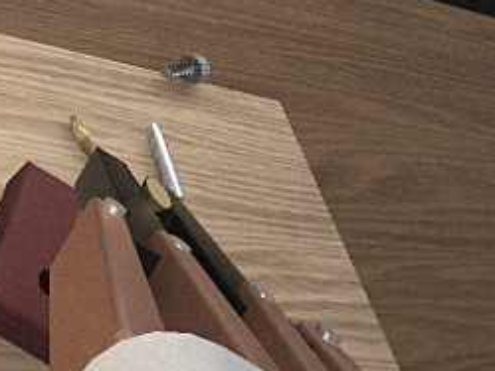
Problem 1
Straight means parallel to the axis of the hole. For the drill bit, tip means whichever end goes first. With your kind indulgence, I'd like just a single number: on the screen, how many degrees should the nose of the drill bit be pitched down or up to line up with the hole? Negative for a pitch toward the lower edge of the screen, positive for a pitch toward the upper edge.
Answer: -5°

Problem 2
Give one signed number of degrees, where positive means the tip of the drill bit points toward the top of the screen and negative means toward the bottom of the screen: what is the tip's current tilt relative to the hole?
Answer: 5

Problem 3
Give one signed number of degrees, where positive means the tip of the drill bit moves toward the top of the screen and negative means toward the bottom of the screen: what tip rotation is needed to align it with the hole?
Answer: -5

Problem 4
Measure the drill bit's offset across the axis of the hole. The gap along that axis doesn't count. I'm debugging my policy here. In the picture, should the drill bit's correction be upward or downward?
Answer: Downward

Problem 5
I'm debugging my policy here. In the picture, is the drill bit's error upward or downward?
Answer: Upward

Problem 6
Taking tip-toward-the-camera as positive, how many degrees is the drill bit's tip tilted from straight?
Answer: -21 degrees

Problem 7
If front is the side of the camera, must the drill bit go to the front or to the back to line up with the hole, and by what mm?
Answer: To the front, 11.0 mm.
